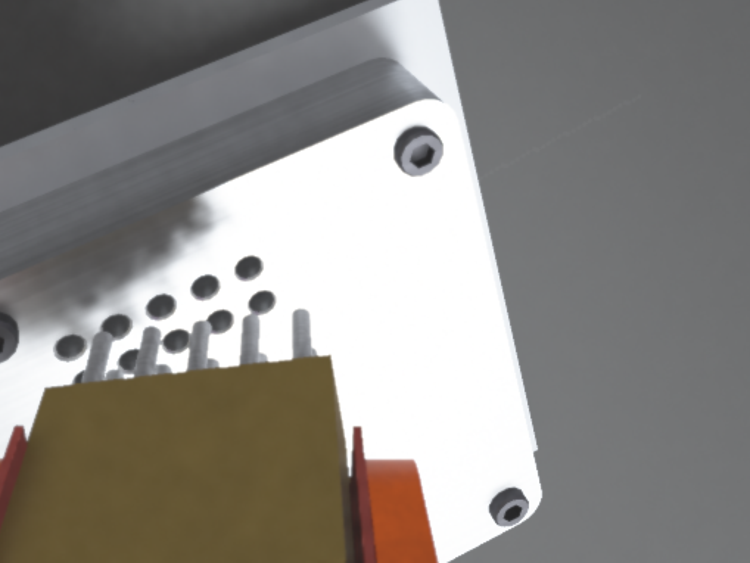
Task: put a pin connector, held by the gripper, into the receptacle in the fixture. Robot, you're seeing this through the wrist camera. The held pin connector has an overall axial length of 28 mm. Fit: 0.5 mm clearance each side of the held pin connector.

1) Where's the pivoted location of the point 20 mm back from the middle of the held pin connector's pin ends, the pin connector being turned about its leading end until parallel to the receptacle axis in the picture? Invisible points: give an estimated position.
[258, 512]

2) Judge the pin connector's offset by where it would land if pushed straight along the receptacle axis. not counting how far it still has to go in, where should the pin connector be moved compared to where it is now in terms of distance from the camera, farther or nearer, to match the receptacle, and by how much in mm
farther, 0.8 mm

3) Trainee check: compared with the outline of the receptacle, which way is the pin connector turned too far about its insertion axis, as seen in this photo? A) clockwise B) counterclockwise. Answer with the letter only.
A

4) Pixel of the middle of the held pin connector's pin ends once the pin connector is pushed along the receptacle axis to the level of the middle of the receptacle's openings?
[194, 309]

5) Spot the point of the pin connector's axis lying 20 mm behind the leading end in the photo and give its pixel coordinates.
[185, 532]

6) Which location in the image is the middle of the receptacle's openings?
[169, 324]

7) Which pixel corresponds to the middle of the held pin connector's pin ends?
[206, 346]

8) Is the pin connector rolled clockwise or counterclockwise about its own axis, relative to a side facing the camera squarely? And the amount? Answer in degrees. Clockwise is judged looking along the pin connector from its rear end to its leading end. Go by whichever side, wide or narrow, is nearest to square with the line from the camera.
counterclockwise, 16 deg

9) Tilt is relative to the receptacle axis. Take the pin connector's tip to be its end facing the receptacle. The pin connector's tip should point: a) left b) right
a

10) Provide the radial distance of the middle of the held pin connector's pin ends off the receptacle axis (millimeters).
3.2 mm
